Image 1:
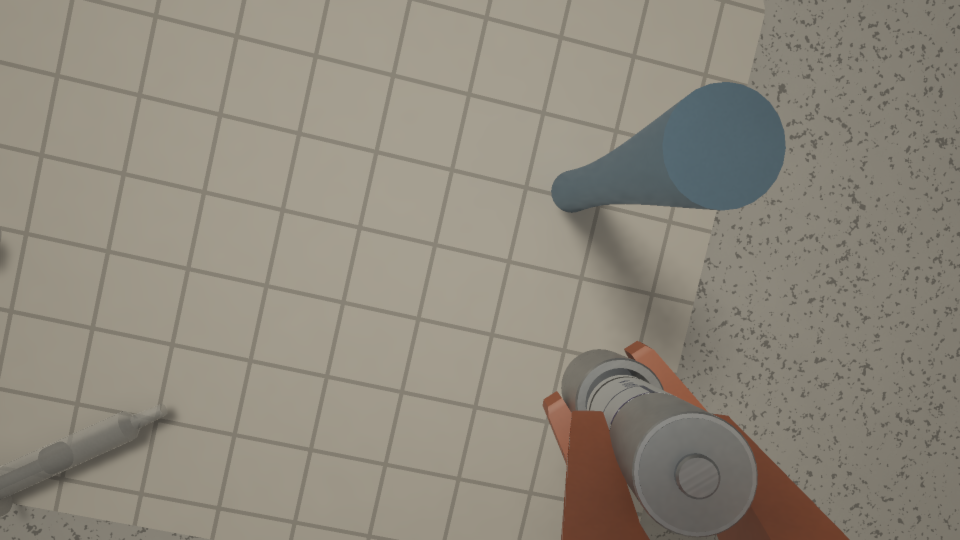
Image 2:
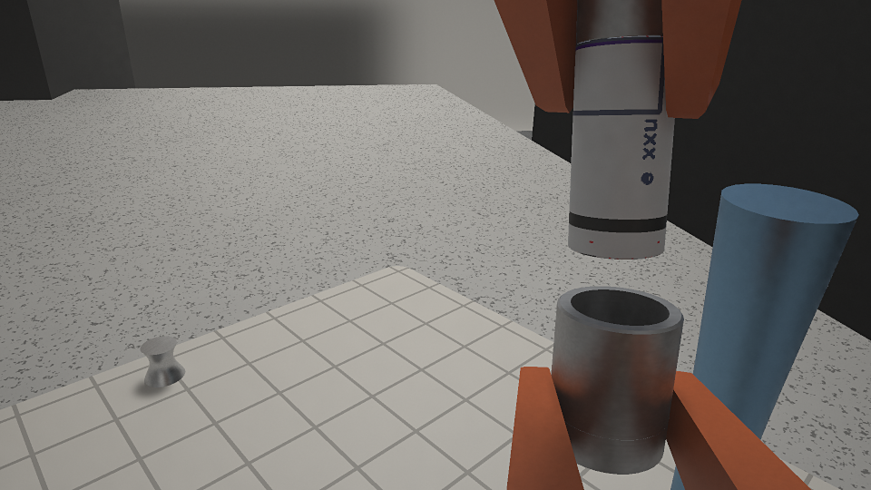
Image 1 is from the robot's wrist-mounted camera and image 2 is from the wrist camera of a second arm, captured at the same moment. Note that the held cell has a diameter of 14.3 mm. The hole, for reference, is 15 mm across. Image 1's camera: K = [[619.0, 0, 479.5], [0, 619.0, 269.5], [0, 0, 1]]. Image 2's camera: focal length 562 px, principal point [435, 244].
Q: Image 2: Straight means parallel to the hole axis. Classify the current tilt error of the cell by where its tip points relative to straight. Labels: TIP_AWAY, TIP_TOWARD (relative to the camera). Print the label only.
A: TIP_TOWARD

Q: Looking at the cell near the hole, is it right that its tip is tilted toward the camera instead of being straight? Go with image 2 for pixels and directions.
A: Yes

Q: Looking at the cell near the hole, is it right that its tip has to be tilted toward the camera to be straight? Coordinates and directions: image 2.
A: No

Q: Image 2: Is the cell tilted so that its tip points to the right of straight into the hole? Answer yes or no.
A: yes

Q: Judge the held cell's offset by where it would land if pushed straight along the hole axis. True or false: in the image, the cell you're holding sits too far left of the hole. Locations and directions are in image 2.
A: True

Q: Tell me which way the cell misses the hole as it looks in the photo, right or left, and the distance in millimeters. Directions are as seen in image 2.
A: Left, 1.6 millimeters

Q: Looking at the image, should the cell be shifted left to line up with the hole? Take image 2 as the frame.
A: No
